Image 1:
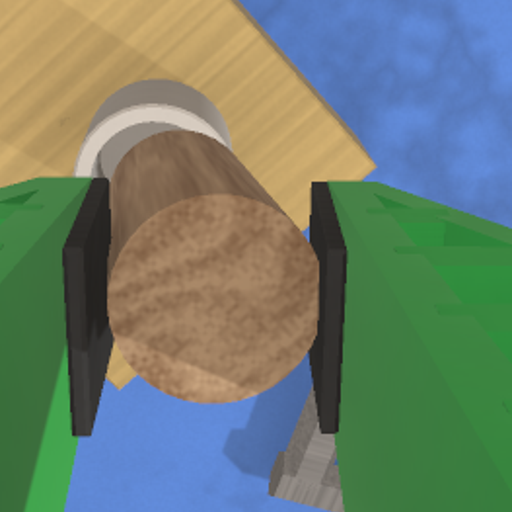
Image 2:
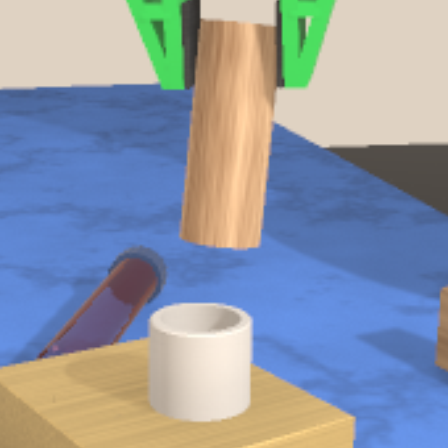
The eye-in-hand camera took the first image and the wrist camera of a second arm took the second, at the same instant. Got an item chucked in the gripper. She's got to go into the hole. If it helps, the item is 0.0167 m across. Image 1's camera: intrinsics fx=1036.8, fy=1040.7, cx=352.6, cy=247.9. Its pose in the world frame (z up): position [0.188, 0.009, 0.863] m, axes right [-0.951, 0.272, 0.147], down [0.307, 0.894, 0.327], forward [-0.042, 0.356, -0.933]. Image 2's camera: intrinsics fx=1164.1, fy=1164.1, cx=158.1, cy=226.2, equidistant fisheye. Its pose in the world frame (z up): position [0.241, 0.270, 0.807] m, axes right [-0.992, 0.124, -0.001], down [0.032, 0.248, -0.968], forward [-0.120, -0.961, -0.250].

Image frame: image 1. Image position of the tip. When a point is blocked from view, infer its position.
(180, 200)

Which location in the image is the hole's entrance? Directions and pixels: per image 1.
(155, 184)

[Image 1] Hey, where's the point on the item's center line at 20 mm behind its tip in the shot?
(193, 235)

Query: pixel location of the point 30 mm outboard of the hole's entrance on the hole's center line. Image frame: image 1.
(146, 261)

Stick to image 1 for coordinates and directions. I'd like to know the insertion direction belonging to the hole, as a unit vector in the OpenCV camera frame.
[-0.15, -0.33, 0.93]

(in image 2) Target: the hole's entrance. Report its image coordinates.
(200, 318)

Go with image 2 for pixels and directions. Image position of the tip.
(219, 240)

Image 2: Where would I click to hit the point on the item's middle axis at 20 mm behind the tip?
(229, 144)

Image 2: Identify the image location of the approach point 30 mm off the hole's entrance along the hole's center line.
(201, 176)

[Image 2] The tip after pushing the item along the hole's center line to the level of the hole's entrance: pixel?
(218, 315)

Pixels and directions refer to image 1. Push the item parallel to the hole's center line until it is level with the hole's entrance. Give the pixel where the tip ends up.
(181, 165)

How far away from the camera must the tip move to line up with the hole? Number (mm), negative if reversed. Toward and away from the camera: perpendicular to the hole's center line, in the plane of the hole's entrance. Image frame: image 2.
-2

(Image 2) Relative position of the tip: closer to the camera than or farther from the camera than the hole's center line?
Farther

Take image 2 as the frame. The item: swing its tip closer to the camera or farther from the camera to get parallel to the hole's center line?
Farther
